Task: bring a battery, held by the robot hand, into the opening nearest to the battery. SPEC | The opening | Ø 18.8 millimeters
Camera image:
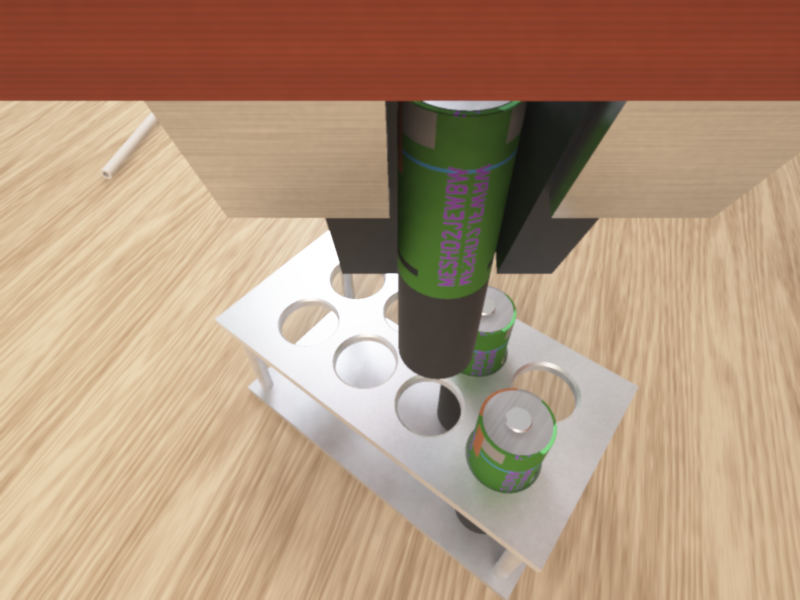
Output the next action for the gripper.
It's lined up and straight, so push it straight in.
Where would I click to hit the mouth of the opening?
(429, 404)
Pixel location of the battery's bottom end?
(435, 347)
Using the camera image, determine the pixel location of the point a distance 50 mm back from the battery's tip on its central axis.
(453, 172)
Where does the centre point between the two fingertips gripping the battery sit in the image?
(445, 229)
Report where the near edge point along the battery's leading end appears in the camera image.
(432, 379)
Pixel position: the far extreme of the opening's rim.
(432, 376)
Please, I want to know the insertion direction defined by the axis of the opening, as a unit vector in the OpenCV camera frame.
[0.00, 0.63, 0.78]
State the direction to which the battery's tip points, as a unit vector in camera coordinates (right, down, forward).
[0.00, 0.63, 0.77]
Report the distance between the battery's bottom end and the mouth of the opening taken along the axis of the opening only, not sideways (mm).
28.7 mm
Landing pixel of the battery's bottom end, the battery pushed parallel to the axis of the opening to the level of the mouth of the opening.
(429, 403)
